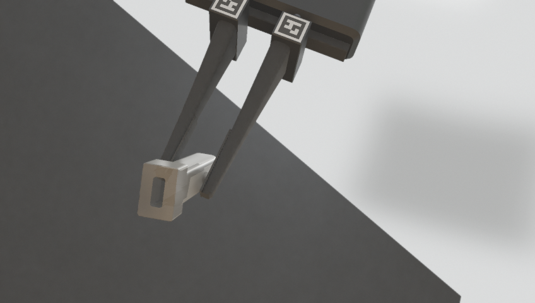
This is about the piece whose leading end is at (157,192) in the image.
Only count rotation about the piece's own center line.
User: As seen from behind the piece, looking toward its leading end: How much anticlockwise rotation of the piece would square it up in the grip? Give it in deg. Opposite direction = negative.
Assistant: 12.5
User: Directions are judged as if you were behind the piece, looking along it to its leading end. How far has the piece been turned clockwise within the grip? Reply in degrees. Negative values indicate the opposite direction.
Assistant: 12.5
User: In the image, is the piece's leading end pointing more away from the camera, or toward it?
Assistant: toward
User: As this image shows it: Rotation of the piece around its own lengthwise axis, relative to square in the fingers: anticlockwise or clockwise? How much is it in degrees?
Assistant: anticlockwise, 12.5 degrees
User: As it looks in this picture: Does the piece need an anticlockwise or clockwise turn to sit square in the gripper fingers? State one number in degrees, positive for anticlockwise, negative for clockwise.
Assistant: -12.5
